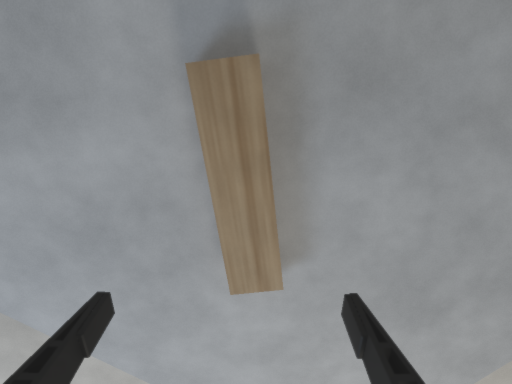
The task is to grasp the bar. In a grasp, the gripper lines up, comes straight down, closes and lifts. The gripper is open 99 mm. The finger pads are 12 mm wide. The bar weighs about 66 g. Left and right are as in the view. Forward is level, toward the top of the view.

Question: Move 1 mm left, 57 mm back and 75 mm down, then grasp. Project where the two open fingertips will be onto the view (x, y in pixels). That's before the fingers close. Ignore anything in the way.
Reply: (172, 287) and (304, 288)

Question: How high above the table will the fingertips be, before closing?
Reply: 6 mm

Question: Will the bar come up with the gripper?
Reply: No
